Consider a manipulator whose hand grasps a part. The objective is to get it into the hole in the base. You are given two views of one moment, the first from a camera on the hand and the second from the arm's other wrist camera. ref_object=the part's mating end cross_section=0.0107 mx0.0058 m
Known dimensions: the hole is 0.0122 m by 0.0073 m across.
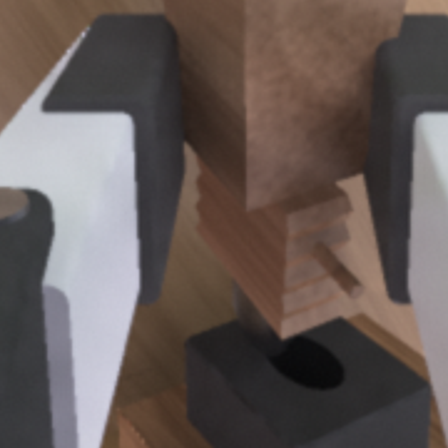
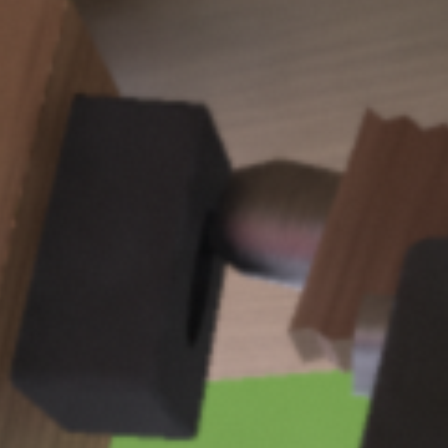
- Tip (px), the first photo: (262,334)
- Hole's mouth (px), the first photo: (303,360)
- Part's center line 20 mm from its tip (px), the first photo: (268,196)
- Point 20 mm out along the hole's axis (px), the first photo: (304,201)
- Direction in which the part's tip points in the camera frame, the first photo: [-0.04, 0.89, 0.45]
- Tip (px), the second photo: (224,207)
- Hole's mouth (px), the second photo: (202,275)
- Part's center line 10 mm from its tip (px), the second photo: (338,233)
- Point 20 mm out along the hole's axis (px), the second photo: (441,292)
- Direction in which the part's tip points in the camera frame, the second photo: [-0.97, -0.20, 0.13]
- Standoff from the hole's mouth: 1.4 mm
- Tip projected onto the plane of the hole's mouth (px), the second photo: (208,206)
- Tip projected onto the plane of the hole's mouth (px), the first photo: (262,344)

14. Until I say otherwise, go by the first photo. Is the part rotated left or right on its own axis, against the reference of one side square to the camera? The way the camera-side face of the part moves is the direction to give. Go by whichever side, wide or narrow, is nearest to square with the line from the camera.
Right

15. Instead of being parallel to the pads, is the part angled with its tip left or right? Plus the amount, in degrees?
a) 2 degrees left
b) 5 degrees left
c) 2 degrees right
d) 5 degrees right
a

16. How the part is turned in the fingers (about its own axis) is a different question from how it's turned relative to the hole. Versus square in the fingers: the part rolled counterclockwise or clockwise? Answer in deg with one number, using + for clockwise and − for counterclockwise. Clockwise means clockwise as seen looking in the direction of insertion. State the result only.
-30

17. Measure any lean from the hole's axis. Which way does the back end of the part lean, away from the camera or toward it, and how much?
Toward the camera, 11 degrees.

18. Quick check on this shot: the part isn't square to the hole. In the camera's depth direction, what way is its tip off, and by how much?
Away from the camera, 11°

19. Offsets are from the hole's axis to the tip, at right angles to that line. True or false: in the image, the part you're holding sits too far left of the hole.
True

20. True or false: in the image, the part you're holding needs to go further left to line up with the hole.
False

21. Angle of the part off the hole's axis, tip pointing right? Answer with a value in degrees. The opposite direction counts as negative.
-3

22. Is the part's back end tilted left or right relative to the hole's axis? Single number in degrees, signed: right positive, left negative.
3

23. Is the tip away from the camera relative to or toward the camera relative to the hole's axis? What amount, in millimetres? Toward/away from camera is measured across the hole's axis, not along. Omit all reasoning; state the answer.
Away, 3.1 mm

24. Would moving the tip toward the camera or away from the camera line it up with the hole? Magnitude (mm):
Toward, 3.1 mm

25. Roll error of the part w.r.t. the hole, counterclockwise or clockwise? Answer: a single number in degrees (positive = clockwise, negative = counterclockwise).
3
